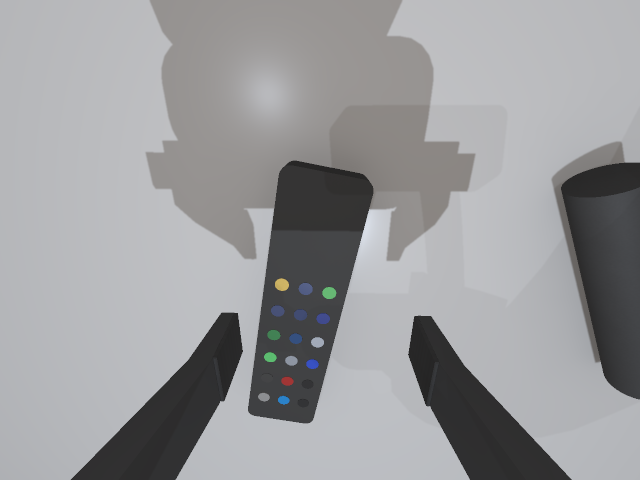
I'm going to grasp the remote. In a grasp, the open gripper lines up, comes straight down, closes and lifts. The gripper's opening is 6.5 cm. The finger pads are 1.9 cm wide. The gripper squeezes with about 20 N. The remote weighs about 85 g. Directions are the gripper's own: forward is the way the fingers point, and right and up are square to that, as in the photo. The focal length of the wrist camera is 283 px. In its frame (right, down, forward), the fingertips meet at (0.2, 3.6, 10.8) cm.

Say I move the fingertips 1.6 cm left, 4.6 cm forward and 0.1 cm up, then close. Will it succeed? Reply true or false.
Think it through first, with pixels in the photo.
Open fingertips: (235, 272) and (357, 274)
Their height above the table: 0.6 cm
Way in: clear.
The fingers overlap it by 1.1 cm from their tips.
Width at the pads: 4.3 cm
Once gripped, the pads press on it about 5° from head-on.
Weight: about 85 g
Center of mass: (300, 311), 2.3 cm horizontally from the middle of where it's gripped
The pads can hold that.
Answer: true
